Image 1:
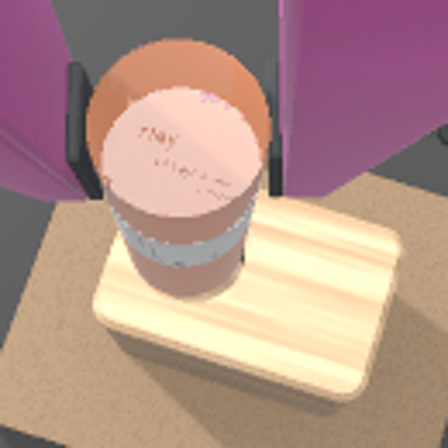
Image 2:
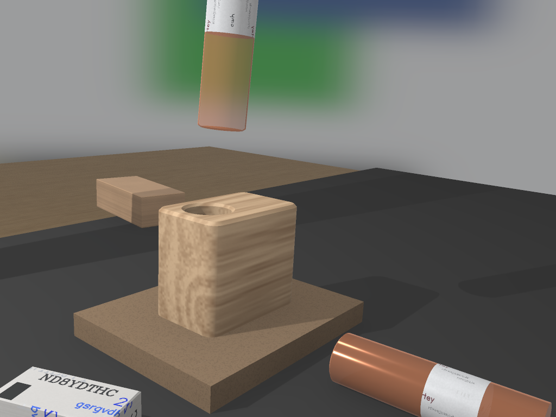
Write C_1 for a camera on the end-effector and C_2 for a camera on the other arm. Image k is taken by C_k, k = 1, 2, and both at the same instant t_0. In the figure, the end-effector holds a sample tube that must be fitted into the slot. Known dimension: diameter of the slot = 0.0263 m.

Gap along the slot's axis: 44 mm
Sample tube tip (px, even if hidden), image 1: (186, 239)
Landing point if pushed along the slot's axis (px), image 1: (192, 276)
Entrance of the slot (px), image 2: (208, 208)
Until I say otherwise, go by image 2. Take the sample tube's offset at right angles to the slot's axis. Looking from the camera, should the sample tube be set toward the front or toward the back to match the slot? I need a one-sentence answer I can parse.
It should be set toward the back.
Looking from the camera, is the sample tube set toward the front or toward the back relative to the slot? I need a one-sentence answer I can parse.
It is set toward the front.
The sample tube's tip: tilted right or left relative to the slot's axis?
Left
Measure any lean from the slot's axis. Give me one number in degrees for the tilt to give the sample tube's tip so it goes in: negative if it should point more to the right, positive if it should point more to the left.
-3°
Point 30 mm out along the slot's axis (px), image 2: (209, 154)
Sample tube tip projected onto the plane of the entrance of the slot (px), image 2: (219, 210)
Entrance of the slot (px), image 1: (194, 250)
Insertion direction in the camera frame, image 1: [-0.04, 0.24, 0.97]
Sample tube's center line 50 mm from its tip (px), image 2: (230, 29)
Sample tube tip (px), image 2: (221, 128)
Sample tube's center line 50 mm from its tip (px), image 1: (183, 192)
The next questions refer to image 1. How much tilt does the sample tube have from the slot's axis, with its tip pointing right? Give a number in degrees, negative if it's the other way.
-2
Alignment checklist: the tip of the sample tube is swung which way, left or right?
left
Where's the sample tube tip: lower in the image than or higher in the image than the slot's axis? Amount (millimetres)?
Lower, 7 mm
